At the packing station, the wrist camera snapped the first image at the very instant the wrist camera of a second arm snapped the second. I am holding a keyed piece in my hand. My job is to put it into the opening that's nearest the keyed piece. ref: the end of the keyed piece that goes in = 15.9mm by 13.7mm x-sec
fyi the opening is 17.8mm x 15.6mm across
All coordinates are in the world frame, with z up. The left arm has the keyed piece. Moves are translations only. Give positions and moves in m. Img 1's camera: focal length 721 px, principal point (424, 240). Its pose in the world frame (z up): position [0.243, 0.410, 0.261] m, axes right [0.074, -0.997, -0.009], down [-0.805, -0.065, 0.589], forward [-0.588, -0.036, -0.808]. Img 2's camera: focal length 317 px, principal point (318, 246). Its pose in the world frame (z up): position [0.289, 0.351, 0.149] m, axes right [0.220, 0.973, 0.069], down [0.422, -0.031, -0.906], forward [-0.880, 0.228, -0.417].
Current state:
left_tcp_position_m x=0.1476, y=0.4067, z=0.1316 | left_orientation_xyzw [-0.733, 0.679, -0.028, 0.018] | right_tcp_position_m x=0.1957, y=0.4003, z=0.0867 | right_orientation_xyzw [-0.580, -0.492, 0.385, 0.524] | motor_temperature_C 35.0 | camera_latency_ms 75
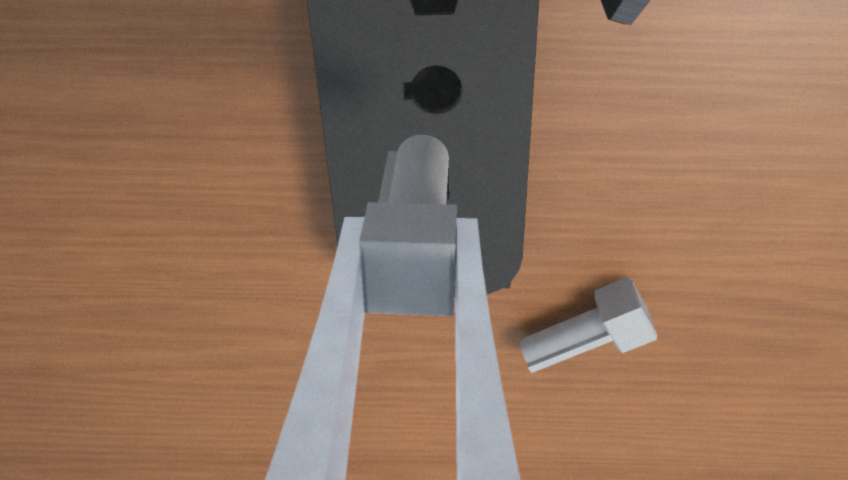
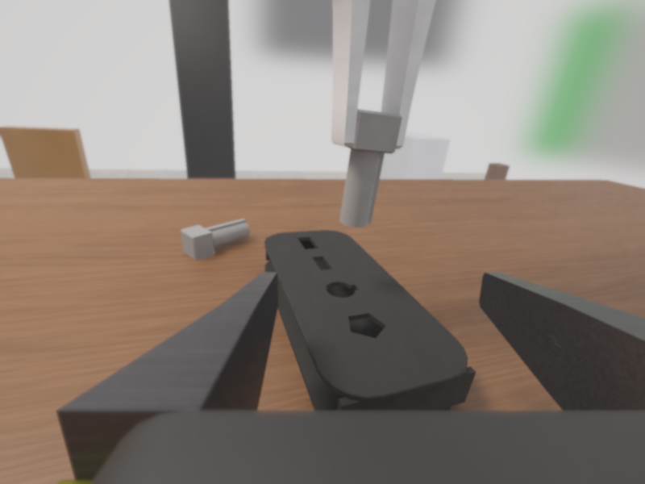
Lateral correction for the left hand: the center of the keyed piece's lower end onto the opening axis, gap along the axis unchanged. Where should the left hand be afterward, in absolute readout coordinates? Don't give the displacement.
x=0.1500, y=0.4032, z=0.1316
